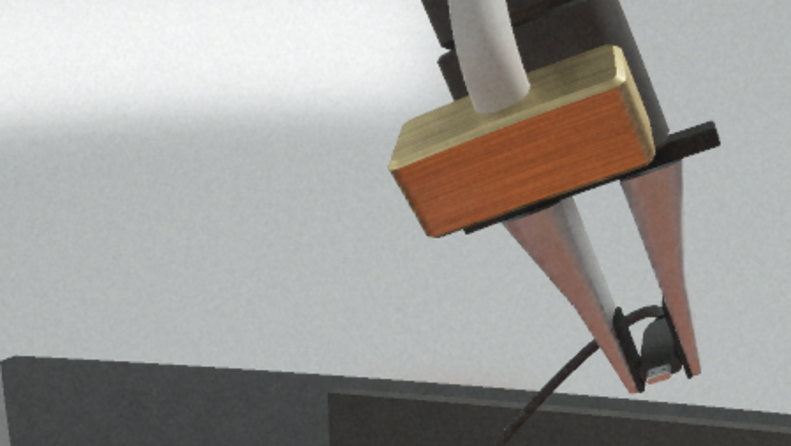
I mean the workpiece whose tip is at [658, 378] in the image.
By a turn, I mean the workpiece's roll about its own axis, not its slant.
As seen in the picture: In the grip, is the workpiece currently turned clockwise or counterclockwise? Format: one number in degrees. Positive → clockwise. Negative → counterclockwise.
0
